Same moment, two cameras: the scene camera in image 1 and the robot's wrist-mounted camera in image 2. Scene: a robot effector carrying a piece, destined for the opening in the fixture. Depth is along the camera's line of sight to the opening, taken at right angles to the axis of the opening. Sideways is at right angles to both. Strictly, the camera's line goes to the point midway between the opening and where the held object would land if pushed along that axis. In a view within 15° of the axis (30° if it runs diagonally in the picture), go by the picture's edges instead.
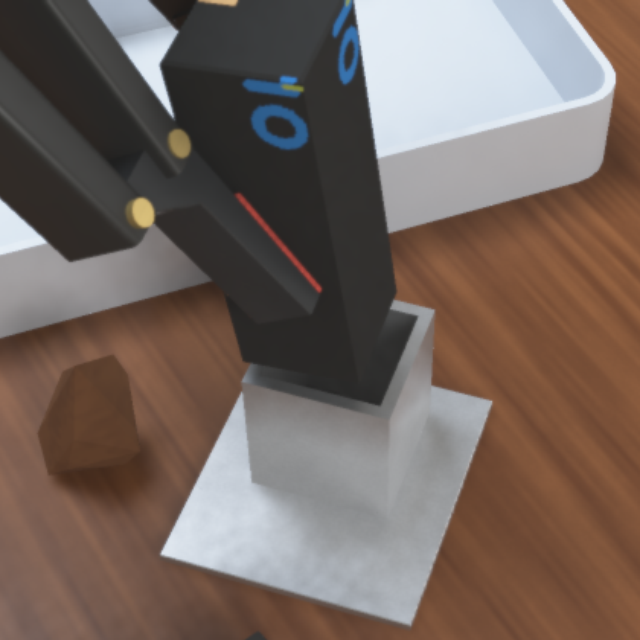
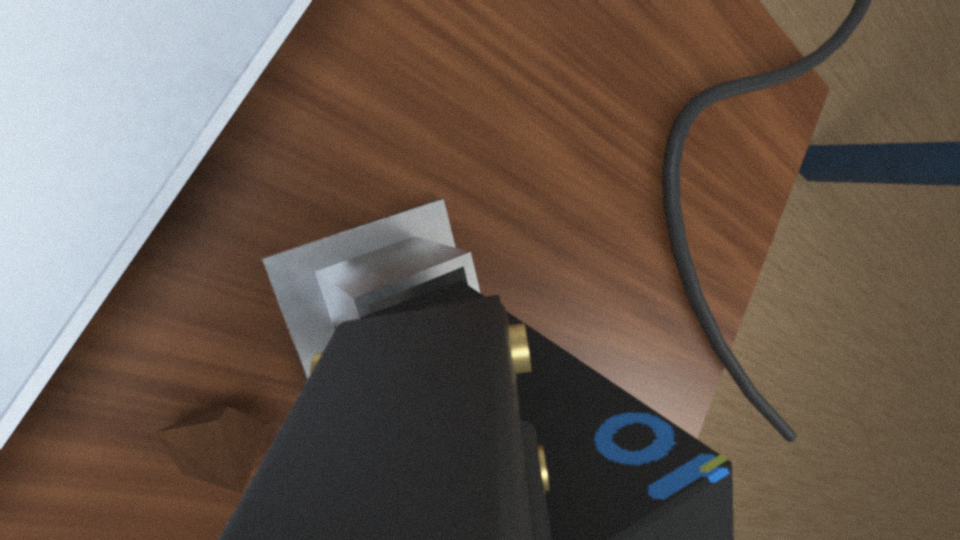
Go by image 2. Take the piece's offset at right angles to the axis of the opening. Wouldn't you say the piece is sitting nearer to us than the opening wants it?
Yes
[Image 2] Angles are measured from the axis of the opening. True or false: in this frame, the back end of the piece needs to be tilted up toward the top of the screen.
True
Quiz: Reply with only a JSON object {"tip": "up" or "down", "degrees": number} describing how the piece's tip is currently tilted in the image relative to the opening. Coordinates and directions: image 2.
{"tip": "up", "degrees": 7}
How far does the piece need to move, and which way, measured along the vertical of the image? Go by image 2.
3 mm toward the top
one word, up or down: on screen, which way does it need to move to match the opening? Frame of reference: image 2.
up
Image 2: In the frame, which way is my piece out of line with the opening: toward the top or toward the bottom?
bottom
